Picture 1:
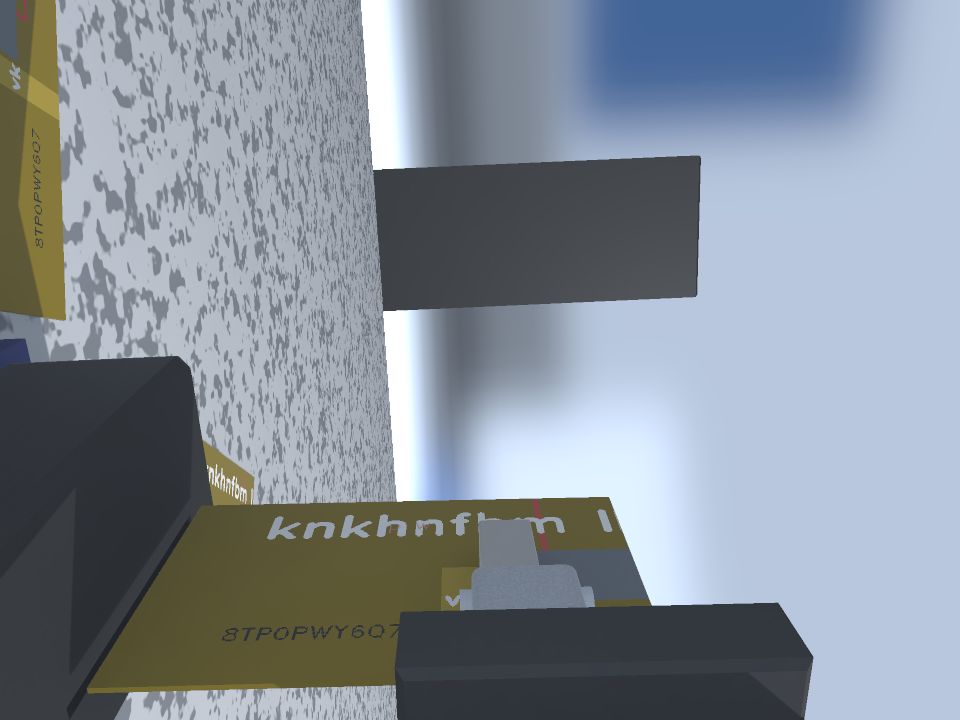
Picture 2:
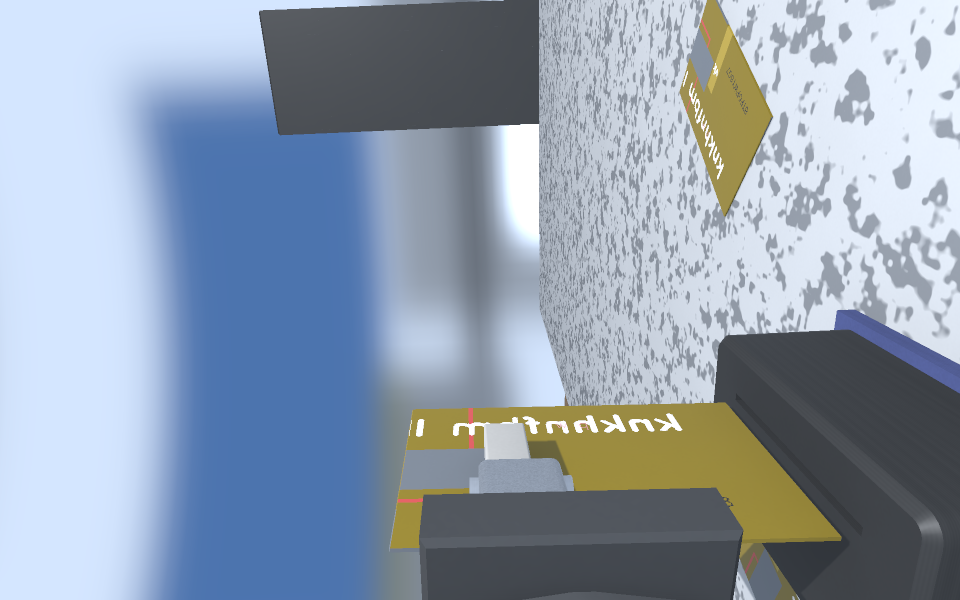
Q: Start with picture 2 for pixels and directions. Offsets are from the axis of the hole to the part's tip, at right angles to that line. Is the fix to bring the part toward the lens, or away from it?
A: Toward the lens, 2.2 mm.
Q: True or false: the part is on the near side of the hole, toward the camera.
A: False
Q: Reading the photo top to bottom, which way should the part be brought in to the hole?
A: Toward the top
